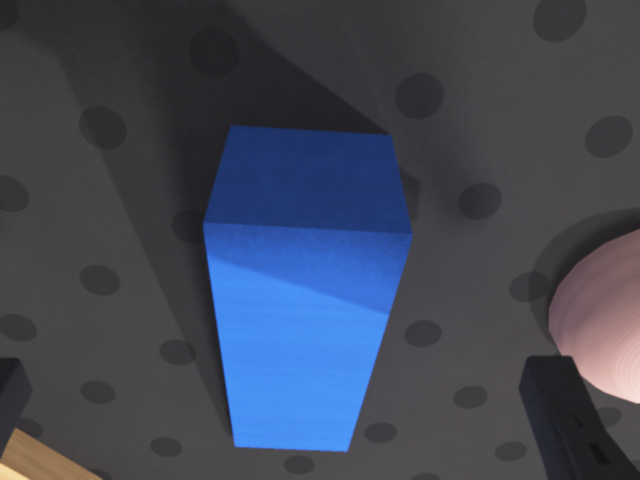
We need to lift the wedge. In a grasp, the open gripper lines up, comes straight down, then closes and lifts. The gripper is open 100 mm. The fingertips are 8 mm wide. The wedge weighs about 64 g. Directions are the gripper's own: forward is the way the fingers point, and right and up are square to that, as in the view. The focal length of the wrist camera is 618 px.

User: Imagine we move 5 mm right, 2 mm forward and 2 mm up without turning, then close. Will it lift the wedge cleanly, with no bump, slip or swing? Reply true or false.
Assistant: false

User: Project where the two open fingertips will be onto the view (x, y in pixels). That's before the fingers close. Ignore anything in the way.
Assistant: [54, 361] and [545, 359]

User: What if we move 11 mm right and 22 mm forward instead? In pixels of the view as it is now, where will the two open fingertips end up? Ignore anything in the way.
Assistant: [111, 302] and [542, 301]

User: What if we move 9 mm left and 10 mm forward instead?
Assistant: [2, 341] and [465, 339]
